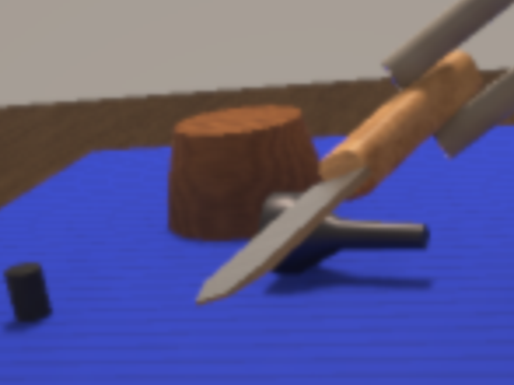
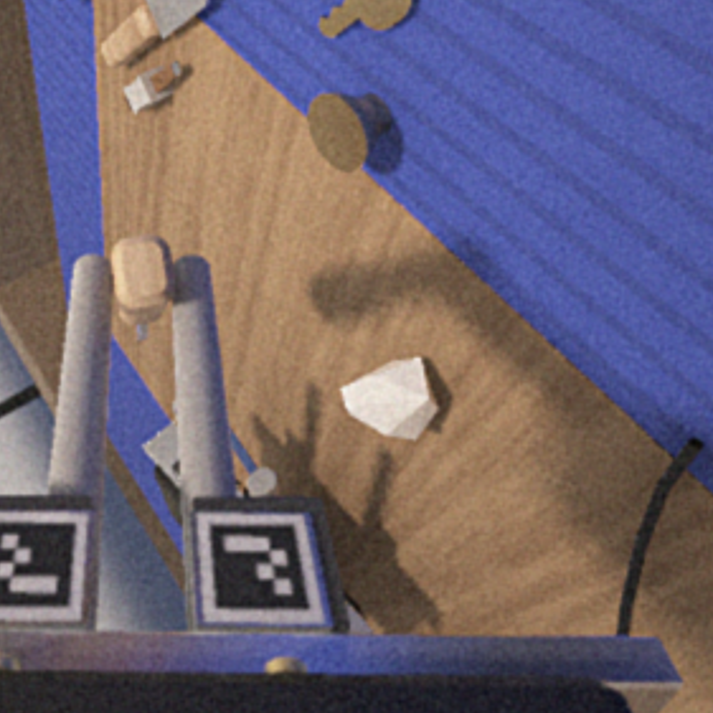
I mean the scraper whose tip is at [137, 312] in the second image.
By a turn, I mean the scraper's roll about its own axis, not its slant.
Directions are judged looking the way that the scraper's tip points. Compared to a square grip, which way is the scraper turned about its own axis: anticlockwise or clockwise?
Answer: anticlockwise

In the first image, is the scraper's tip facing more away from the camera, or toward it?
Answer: toward
